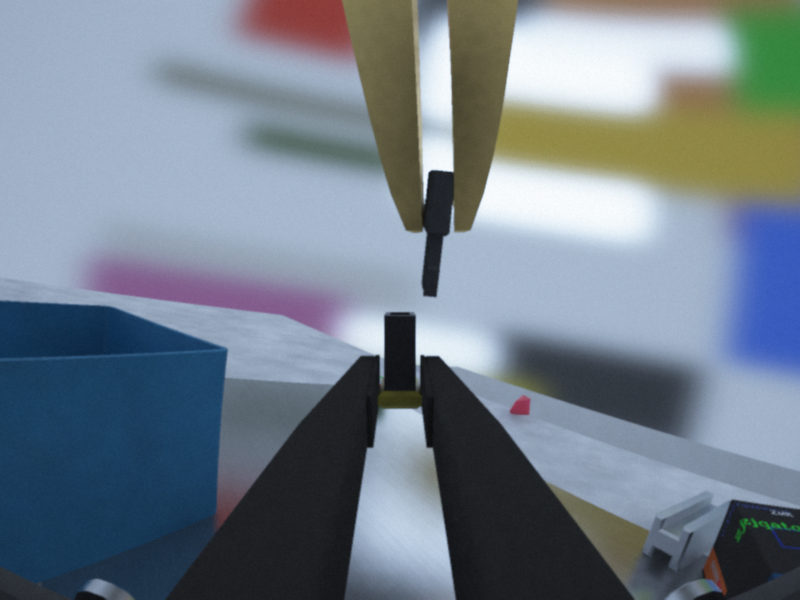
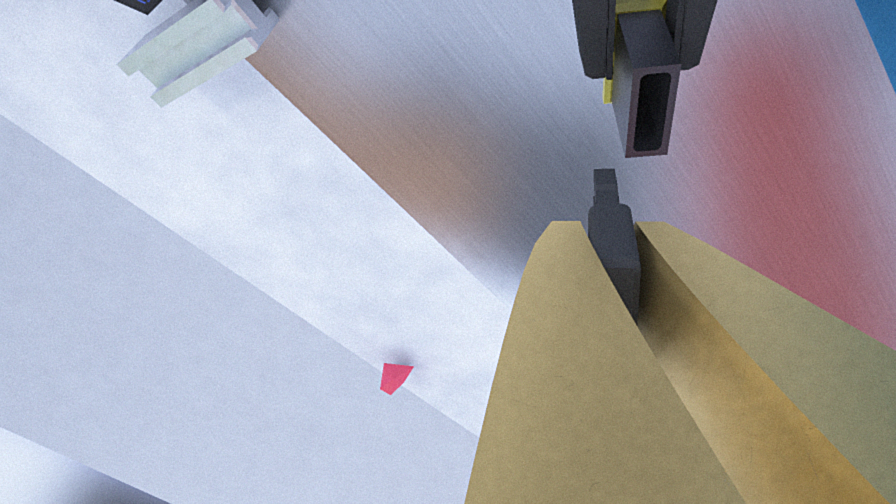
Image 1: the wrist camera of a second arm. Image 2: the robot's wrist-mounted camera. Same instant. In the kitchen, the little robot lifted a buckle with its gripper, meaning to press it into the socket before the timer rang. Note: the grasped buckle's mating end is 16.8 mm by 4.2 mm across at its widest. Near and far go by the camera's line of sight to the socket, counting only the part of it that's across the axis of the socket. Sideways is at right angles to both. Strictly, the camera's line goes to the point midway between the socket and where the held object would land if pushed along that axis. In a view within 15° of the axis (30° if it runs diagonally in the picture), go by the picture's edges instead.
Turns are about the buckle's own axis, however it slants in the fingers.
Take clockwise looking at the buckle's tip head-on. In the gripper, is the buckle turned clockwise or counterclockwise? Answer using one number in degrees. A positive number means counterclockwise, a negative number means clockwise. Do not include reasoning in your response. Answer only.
-5
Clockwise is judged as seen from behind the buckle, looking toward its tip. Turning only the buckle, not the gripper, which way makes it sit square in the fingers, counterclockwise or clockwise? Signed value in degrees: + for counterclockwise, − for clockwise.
-5
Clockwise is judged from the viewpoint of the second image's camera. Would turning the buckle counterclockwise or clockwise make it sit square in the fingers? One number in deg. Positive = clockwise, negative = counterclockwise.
5
